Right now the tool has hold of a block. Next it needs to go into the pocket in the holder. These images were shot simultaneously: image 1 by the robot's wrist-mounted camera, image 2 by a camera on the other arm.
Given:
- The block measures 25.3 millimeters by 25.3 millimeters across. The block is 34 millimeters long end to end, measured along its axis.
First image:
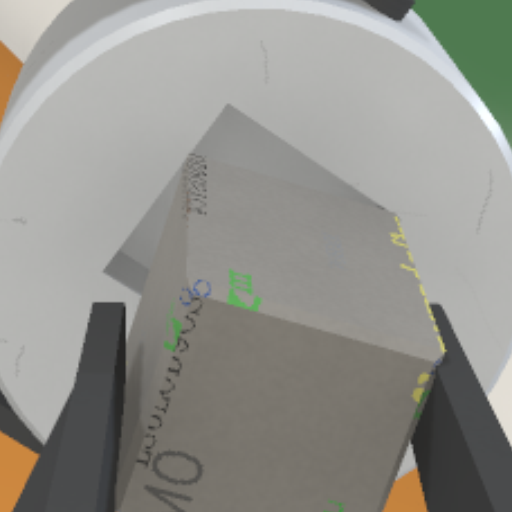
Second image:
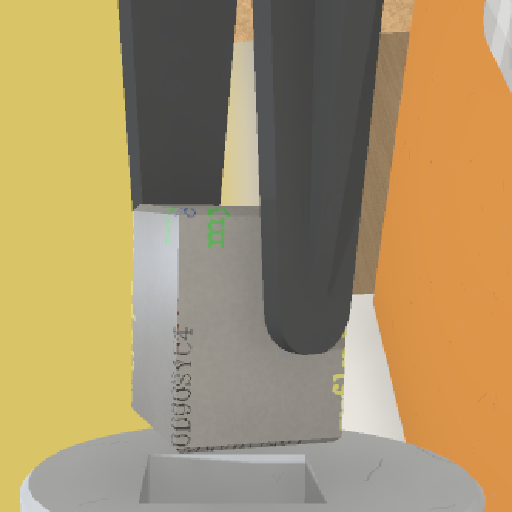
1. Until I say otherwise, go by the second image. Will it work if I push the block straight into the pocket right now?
No. Twist the block 18° clockwise, as seen from its rear end. Then push it straight in.
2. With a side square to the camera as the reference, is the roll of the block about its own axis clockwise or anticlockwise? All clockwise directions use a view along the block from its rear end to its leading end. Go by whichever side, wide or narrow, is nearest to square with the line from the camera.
Anticlockwise
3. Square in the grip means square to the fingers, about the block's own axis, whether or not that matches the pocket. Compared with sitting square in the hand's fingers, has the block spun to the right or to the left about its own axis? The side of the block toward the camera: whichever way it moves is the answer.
Left
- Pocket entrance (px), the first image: (252, 245)
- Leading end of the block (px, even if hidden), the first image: (258, 276)
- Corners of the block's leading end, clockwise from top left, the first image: (194, 159), (384, 214), (320, 387), (135, 335)
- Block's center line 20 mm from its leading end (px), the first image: (267, 362)
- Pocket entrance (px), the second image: (229, 476)
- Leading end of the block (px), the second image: (230, 427)
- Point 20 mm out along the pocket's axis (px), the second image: (230, 349)
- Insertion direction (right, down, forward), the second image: [0.00, 0.99, 0.11]
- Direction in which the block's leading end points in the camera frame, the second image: [-0.02, 0.99, 0.13]
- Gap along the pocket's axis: 7.8 mm
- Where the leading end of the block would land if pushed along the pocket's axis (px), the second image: (230, 476)
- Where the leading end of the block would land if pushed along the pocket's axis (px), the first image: (254, 248)
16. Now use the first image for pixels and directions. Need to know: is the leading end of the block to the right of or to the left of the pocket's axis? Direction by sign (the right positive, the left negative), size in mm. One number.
+0.2
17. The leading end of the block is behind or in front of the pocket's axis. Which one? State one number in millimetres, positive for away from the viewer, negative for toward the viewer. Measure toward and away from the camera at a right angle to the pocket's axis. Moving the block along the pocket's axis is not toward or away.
+0.4
